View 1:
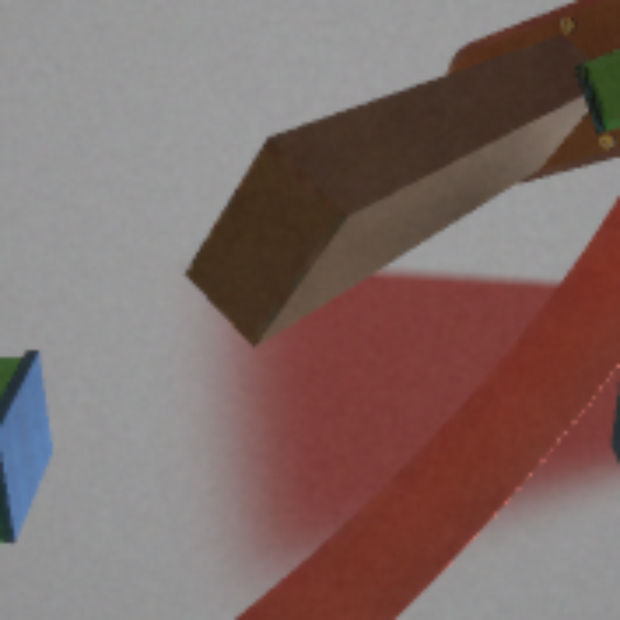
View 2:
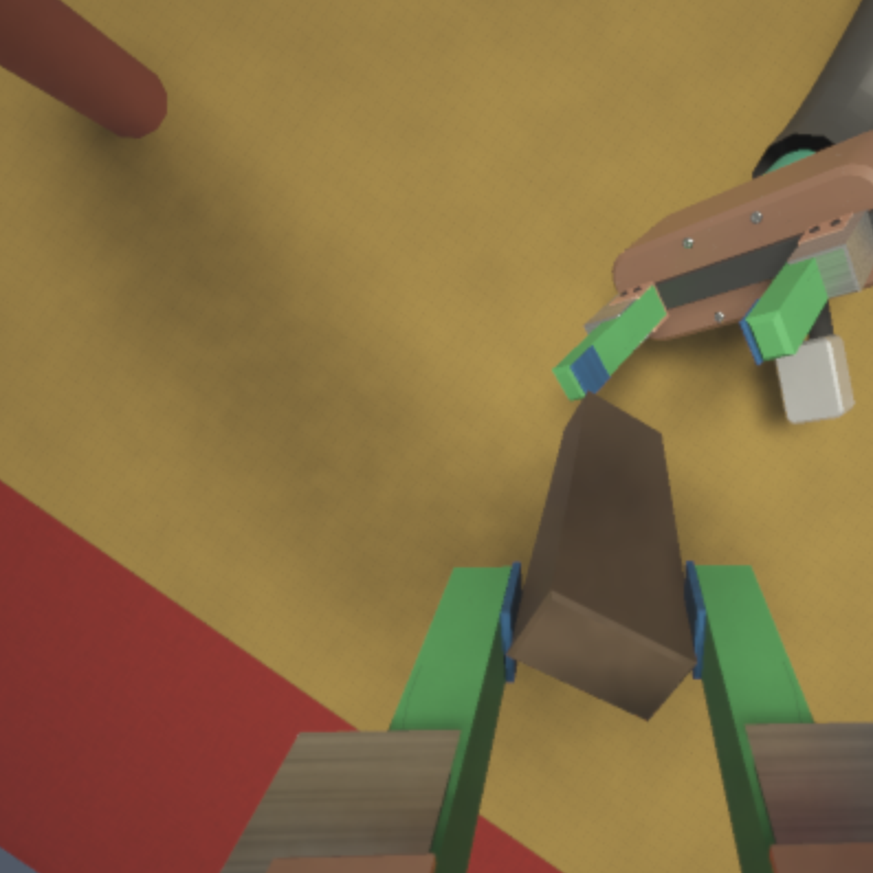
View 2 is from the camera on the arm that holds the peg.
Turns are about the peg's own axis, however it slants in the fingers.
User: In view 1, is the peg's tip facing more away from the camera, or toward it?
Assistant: toward
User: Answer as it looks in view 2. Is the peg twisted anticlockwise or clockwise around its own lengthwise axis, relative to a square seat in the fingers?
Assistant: clockwise
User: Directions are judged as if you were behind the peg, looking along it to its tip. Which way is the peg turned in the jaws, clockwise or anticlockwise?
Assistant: clockwise
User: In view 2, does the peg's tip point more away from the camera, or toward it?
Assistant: away
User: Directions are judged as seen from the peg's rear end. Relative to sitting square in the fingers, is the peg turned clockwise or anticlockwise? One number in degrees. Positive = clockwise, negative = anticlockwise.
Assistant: +31
